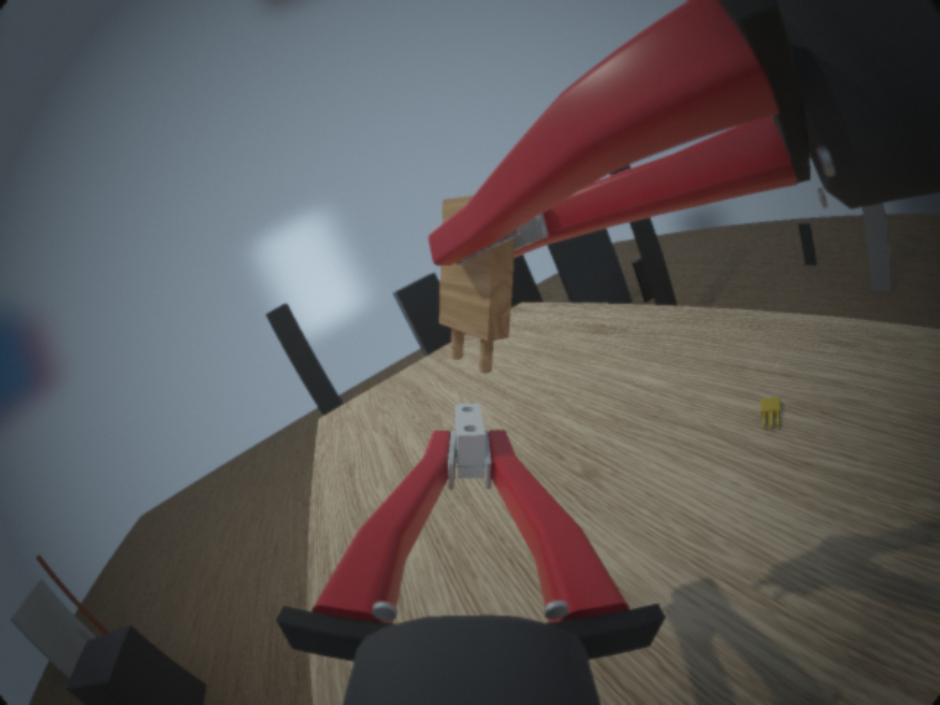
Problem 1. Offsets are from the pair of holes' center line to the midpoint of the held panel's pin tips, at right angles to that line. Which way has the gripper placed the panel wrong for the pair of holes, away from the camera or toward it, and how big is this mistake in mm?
Toward the camera, 7 mm.
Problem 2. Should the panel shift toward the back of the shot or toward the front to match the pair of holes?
Toward the back
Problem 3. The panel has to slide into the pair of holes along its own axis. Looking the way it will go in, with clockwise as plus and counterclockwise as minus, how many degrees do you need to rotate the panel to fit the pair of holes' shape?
+33°
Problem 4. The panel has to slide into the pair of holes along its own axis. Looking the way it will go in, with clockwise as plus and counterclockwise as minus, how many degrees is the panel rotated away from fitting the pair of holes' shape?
-33°
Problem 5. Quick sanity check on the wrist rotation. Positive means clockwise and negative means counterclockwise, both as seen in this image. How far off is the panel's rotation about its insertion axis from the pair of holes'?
-33°
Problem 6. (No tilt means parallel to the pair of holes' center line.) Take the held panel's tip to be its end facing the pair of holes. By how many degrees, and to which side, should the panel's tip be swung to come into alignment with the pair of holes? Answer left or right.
2 degrees, right
